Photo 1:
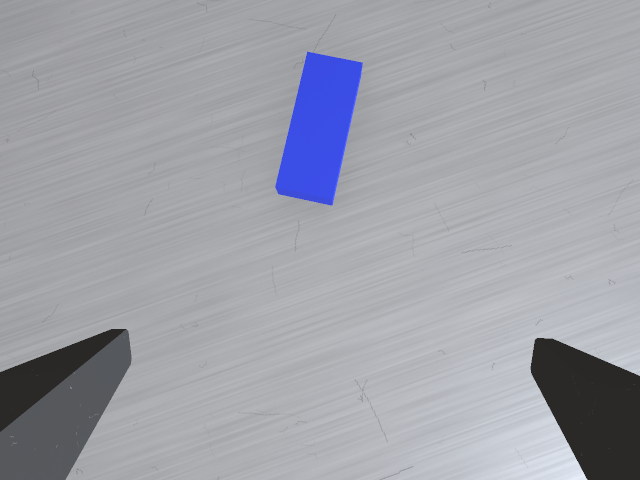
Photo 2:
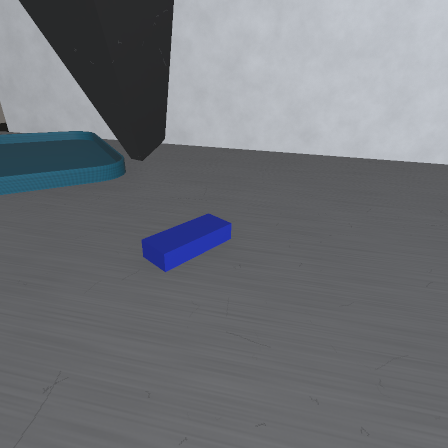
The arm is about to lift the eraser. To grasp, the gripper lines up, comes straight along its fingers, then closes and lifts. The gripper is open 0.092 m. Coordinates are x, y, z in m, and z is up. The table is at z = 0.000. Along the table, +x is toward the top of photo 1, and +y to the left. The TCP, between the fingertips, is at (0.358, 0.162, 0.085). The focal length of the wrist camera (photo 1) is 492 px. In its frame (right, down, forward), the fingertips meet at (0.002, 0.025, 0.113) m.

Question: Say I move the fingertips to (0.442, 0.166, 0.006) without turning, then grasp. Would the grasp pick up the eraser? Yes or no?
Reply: Yes
